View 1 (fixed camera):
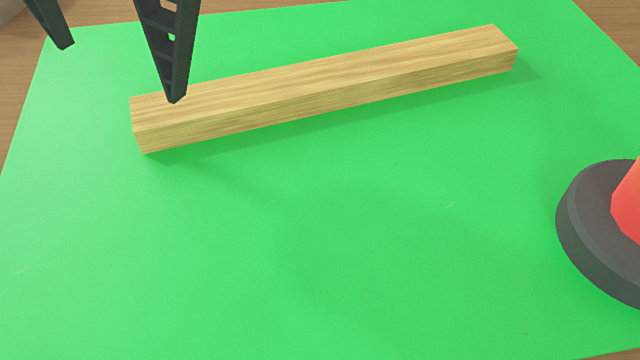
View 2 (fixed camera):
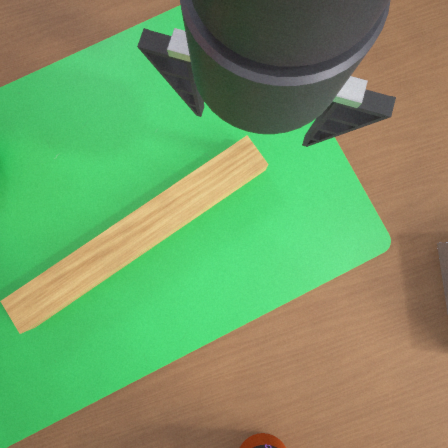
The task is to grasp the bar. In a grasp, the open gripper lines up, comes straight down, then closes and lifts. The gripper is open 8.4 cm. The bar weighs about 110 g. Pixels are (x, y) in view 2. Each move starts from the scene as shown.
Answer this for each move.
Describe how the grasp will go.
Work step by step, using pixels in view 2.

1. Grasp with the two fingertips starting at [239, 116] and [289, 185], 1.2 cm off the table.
Way in: clear.
Between the pads: nothing. They close 0.3 cm to the side of it.
Answer: The fingers miss it, and close on air.

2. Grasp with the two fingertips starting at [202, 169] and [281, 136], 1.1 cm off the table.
Way in: a finger hits the bar at [199, 172].
Answer: A finger hits the bar on the way in.

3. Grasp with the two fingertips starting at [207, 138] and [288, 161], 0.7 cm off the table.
Way in: clear.
The fingers overlap it by 1.2 cm from their tips.
They meet a corner or a slope.
That's too steep for friction to hold.
Answer: It slips out as the fingers close.

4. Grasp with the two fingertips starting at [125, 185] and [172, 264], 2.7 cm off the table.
Way in: clear.
Between the pads: nothing. They close 0.7 cm short of it.
Answer: The fingers miss it, and close on air.

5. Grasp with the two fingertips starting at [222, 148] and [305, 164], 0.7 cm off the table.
Way in: clear.
The fingers overlap it by 1.2 cm from their tips.
They only catch its edge, so the first finger pushes it aside.
Answer: A finger catches its edge, and pushes it aside.
